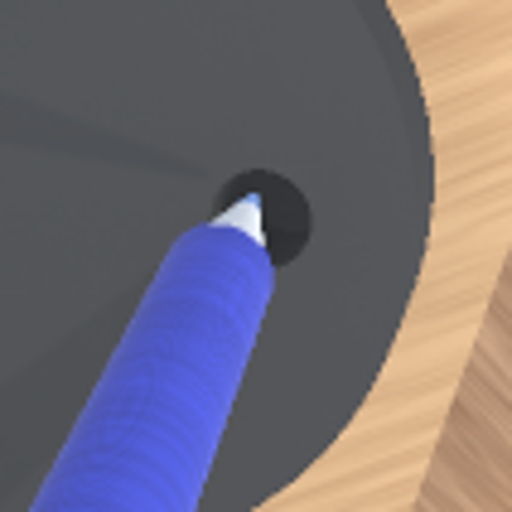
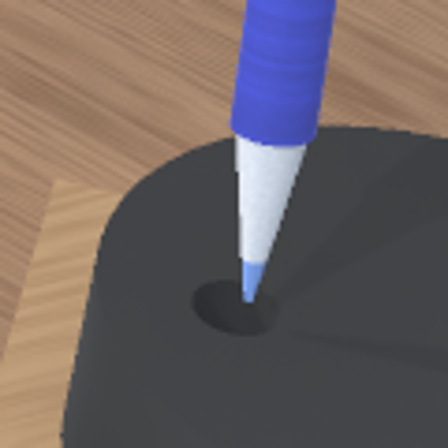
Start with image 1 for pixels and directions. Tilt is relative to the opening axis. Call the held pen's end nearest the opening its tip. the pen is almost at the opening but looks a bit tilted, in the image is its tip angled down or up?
its tip is angled up.
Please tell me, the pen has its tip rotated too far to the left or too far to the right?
Too far to the left.
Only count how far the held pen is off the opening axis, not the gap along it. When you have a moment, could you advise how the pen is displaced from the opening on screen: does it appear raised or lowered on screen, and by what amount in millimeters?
Raised, 3.1 mm
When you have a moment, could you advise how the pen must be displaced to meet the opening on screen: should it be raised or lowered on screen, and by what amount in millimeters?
Lowered, 3.1 mm
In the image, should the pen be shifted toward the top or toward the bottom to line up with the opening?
Toward the bottom
